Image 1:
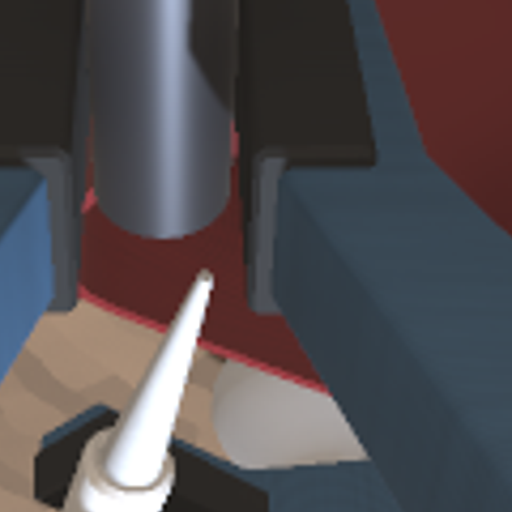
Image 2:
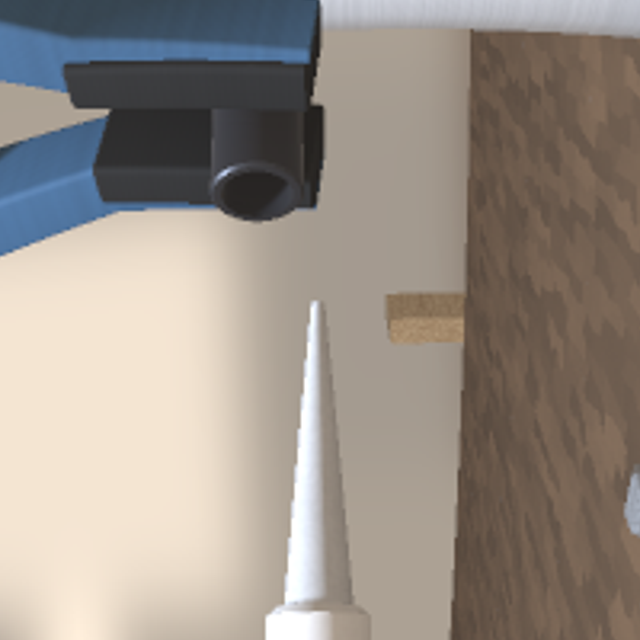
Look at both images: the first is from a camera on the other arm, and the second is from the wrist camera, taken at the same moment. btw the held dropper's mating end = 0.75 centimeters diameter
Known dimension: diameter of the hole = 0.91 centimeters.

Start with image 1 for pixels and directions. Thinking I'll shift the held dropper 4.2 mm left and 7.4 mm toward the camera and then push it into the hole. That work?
No. Tilt the held dropper's tail end 13° right, pivoting on its tip. Then make that move, and push it straight in.
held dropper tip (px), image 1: [206, 276]
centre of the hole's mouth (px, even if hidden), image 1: [162, 189]
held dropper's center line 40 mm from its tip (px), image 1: [121, 482]
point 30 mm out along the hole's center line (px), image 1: [162, 385]
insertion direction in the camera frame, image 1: [0.00, -0.75, -0.66]
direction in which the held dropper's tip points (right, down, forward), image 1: [0.23, -0.75, -0.62]
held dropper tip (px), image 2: [318, 303]
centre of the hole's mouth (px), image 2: [257, 194]
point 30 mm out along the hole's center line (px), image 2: [256, 392]
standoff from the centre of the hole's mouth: 21.1 mm
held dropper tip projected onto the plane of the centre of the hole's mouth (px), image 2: [314, 169]
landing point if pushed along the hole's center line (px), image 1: [211, 129]

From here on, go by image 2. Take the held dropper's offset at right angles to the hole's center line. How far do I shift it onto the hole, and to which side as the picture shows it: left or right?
7.1 mm to the left

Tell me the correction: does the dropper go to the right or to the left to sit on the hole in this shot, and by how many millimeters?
To the left, 7.1 millimeters
